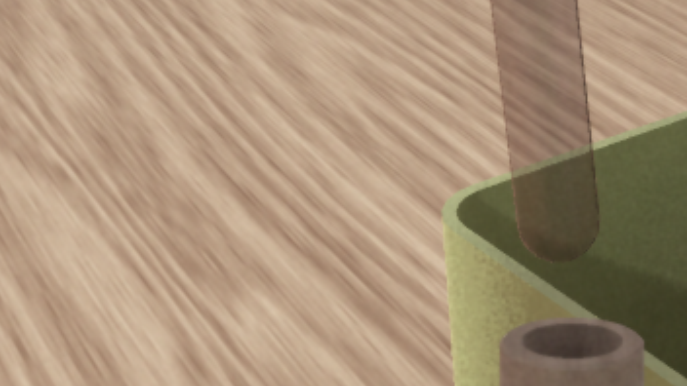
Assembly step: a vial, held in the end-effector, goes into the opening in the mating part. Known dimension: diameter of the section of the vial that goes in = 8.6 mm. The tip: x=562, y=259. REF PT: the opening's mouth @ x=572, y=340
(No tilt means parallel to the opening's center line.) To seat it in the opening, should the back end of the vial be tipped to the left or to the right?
right

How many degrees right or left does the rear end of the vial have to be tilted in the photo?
6° right.

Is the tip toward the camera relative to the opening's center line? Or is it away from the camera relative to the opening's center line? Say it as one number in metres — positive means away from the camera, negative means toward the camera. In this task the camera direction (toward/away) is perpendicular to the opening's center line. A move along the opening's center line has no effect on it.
0.0011

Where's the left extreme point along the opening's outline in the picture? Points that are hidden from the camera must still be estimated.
x=521, y=340

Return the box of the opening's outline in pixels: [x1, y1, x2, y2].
[521, 323, 622, 358]

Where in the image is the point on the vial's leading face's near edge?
x=562, y=265

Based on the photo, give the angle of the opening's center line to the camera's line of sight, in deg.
70

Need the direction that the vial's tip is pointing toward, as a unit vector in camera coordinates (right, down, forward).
[0.11, 0.95, 0.29]

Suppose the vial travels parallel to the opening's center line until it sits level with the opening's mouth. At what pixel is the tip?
x=562, y=336
